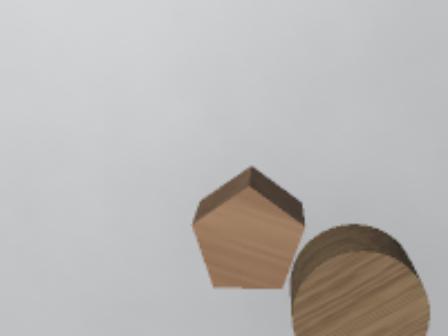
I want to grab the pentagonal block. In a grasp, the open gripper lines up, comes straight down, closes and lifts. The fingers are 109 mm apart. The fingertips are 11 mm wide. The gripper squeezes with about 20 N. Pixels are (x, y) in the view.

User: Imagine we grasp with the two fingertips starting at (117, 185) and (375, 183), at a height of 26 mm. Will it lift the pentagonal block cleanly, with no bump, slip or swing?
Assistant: No
